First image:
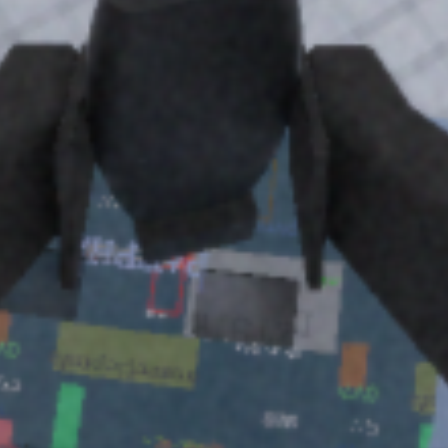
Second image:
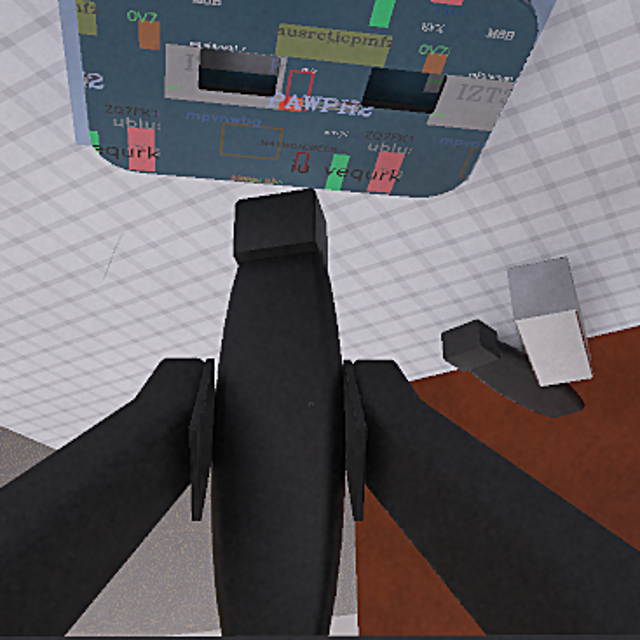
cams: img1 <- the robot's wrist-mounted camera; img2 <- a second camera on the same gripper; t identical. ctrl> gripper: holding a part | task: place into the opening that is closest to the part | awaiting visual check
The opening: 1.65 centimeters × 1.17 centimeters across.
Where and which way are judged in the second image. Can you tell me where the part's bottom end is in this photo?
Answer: (281, 211)
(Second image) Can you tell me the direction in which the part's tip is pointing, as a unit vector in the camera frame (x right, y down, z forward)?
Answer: [0.00, -0.86, 0.51]
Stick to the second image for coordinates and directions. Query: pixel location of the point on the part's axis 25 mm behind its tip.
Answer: (280, 318)
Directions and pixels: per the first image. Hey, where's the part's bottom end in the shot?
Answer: (189, 216)
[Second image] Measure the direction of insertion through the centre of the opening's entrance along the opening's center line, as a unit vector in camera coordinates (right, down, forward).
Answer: [-0.01, -0.88, 0.48]
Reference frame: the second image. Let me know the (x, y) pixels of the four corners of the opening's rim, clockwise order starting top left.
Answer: (200, 47), (281, 56), (274, 97), (197, 89)
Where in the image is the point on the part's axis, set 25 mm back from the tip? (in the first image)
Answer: (190, 166)
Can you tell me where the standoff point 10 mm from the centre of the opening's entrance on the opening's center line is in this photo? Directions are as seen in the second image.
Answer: (237, 109)
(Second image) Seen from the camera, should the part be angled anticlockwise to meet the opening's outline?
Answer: No
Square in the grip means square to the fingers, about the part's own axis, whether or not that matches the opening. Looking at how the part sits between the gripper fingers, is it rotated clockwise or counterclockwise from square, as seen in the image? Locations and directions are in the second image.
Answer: Counterclockwise
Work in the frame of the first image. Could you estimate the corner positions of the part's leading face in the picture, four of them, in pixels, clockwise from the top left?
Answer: (127, 193), (231, 167), (251, 238), (146, 265)
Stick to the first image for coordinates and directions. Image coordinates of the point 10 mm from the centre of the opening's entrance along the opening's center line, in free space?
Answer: (248, 294)
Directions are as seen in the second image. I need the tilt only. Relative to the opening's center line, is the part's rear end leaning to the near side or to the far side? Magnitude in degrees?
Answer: 2° to the near side
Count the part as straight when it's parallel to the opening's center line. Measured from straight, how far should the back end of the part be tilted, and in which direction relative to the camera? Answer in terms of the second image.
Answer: 2°, away from the camera
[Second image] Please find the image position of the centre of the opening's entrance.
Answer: (238, 73)
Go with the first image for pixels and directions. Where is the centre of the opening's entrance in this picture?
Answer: (246, 308)
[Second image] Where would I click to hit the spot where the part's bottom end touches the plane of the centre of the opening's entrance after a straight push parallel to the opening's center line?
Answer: (282, 97)
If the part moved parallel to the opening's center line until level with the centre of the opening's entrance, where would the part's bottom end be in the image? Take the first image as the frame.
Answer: (188, 268)
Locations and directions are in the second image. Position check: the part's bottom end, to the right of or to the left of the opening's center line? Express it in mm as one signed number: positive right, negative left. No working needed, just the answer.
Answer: +10
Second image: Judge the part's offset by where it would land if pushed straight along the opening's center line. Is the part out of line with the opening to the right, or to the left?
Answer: right
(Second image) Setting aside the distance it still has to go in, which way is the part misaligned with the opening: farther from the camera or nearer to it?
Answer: Farther
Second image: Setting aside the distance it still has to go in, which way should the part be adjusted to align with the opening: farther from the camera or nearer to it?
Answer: Nearer
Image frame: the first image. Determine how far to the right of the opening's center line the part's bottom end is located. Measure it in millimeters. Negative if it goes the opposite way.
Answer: -9
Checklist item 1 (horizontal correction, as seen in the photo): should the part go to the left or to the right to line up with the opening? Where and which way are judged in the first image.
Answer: Right
